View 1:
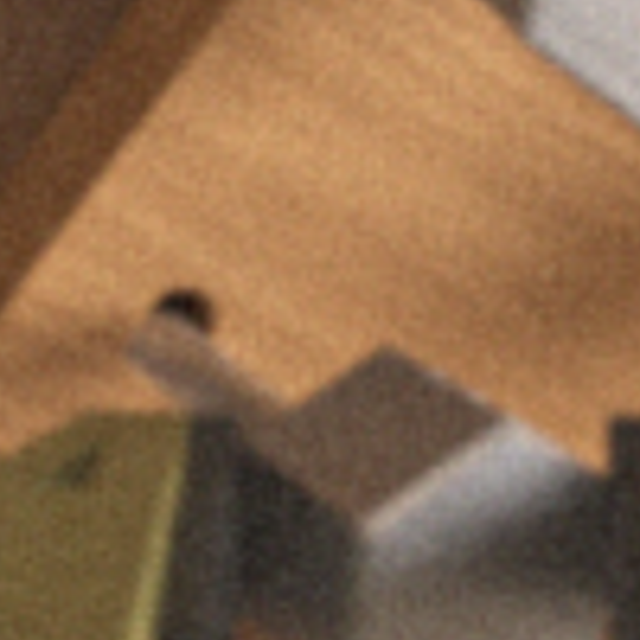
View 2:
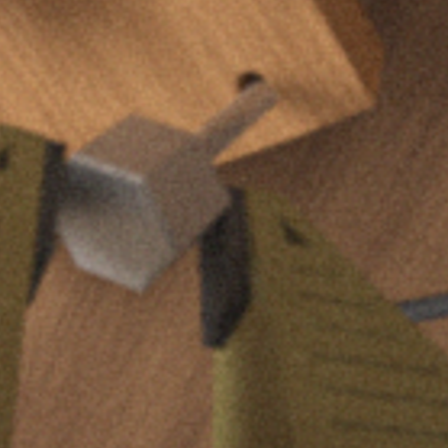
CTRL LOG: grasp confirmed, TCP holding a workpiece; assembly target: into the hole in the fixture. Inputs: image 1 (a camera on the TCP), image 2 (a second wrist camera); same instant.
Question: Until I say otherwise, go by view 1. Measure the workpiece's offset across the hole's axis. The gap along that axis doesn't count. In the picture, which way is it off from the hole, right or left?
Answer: left
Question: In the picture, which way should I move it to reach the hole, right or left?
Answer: right
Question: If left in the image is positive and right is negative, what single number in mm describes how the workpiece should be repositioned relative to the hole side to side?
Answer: -1.9 mm
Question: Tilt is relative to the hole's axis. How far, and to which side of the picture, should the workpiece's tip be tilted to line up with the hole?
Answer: 17° to the right
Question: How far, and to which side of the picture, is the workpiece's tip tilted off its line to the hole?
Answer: 17° to the left
